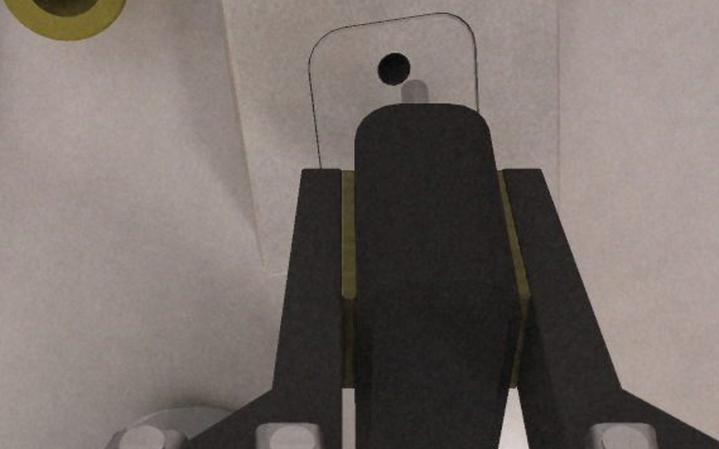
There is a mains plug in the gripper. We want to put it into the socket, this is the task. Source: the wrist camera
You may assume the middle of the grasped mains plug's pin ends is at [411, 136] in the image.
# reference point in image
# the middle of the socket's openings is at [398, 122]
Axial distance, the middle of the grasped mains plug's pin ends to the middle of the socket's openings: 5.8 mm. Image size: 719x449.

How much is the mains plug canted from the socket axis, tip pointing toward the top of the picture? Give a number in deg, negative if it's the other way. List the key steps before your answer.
Tip at [411, 136]
50 mm back along its center line: [431, 370]
If it were straight, that would be at [512, 278]
The difference has a component of 97.7 px toward the bottom of the picture
At about 6.8 px/mm, that's 97.7 / 6.8 = 14.4 mm
Its tail end leans asin(14.4 / 50) = 17° that way, so its tip points toward the top of the picture
Answer: 17

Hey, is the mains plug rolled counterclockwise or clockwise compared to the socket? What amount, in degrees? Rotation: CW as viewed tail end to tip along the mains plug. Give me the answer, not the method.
Clockwise, 4°

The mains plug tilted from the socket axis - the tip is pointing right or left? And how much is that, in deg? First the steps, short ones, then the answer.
Tip at [411, 136]
50 mm back along its center line: [431, 370]
If it were straight, that would be at [512, 278]
The difference has a component of 67.9 px left
At about 7.64 px/mm, that's 67.9 / 7.64 = 8.9 mm
Its tail end leans asin(8.9 / 50) = 10° that way, so its tip points right
Answer: Right, 10°

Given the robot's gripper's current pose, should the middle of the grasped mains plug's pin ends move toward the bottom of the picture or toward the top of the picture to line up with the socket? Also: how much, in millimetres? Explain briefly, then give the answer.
Tip at [411, 136], socket at [398, 122]
Gap along the axis ≈ 5.8 mm
Pushed straight in, it lands at [403, 124]
Its miss has a component of 2.7 px toward the bottom of the picture
Scale that way ≈ 5.52 px/mm
Offset = 2.7 / 5.52 = 0.5 mm
Answer: Up, 0.5 mm
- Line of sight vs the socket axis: 24°
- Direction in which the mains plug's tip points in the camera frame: [0.00, -0.68, 0.73]
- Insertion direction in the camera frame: [-0.19, -0.43, 0.88]
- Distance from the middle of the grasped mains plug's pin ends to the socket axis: 1.0 mm
